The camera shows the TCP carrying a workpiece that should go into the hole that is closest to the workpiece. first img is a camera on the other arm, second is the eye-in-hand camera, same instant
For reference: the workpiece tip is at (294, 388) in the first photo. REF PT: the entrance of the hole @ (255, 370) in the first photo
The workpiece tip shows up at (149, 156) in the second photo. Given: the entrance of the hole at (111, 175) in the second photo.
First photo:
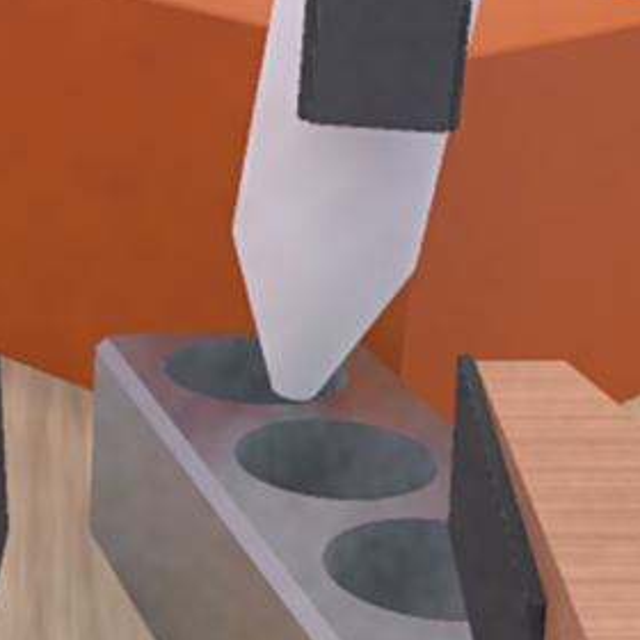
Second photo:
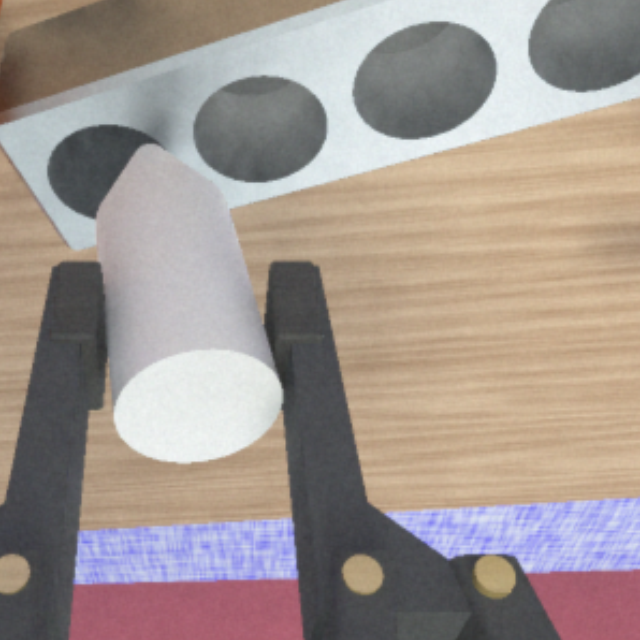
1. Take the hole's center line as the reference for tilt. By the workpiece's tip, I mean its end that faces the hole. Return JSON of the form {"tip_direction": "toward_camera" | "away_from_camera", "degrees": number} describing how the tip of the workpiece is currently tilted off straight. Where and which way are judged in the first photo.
{"tip_direction": "away_from_camera", "degrees": 8}
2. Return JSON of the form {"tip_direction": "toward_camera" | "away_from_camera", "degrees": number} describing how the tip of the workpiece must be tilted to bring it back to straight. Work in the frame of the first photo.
{"tip_direction": "toward_camera", "degrees": 8}
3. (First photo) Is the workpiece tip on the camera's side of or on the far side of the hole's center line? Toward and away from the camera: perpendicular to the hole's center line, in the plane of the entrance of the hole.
Camera's side
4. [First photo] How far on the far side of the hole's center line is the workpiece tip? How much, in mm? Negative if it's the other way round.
-8.0
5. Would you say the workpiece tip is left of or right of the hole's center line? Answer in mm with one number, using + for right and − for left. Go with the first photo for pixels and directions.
5.7
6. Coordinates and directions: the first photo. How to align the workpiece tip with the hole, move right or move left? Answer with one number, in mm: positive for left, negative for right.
5.7
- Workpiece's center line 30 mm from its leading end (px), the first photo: (336, 190)
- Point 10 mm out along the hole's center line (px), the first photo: (260, 303)
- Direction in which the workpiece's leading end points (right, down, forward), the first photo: [-0.16, 0.84, 0.52]
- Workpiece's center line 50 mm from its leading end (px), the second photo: (183, 331)
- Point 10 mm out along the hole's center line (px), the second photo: (108, 209)
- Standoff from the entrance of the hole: 0.7 mm
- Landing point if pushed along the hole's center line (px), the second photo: (149, 154)
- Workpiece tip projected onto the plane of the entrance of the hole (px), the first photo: (293, 393)
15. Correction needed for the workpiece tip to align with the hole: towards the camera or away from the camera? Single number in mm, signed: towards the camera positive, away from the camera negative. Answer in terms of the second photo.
-6.3
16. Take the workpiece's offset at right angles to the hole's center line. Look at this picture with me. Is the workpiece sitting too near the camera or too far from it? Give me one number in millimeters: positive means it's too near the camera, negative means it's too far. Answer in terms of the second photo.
+6.3 mm
